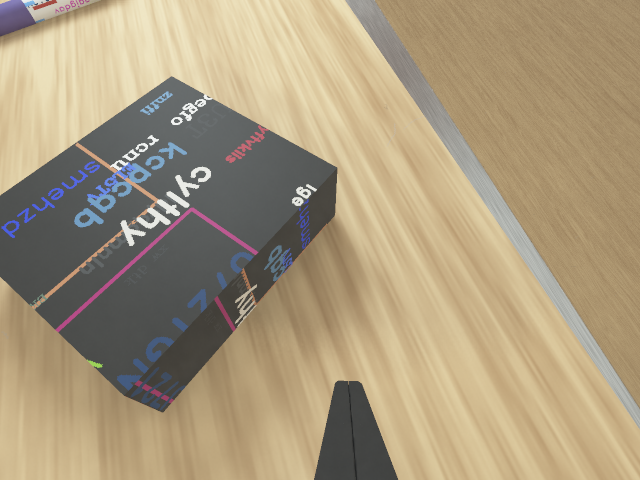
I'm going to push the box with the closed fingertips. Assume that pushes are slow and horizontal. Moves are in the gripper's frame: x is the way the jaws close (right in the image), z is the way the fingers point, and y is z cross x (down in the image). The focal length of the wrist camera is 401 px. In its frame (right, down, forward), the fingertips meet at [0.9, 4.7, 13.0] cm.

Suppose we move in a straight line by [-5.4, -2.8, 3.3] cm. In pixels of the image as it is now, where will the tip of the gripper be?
[206, 263]

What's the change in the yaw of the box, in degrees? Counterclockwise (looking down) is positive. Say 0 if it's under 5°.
0
